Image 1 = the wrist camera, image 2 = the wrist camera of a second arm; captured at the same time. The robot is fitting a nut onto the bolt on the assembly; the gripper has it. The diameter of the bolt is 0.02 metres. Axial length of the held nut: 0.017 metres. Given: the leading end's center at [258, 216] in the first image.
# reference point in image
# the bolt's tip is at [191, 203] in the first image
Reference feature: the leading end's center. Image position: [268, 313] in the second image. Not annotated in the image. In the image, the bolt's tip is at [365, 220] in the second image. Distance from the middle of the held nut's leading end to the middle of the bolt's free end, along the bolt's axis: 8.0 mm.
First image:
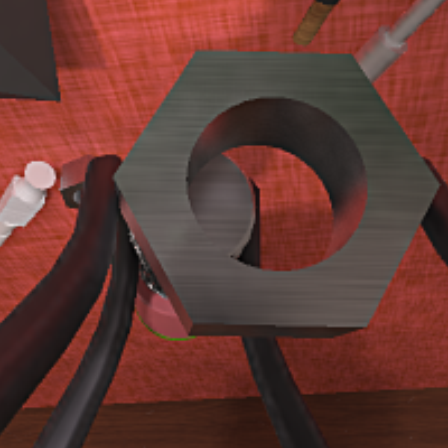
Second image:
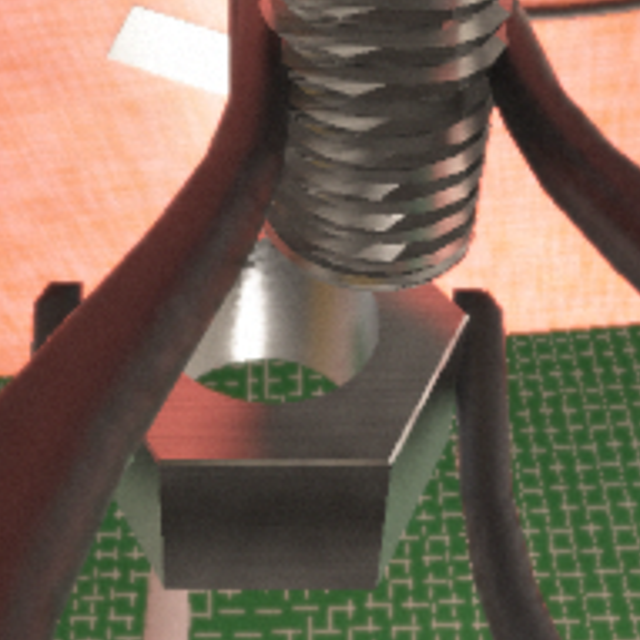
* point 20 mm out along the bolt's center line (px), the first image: [197, 161]
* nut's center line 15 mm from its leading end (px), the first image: [274, 185]
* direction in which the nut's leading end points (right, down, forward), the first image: [-0.02, 0.29, 0.96]
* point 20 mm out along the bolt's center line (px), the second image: [352, 373]
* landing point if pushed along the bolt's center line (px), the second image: [270, 248]
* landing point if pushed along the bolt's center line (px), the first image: [251, 229]
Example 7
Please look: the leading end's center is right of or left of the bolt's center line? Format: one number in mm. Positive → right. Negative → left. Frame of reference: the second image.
-8.3
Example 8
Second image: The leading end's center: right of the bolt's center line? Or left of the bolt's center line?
left
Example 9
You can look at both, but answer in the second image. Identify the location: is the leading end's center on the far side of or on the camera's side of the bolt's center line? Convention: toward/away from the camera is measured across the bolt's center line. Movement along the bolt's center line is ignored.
camera's side
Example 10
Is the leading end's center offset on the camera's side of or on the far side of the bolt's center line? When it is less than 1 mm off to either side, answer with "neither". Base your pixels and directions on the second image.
camera's side
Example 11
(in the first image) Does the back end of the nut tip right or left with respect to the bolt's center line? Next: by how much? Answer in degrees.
0 deg
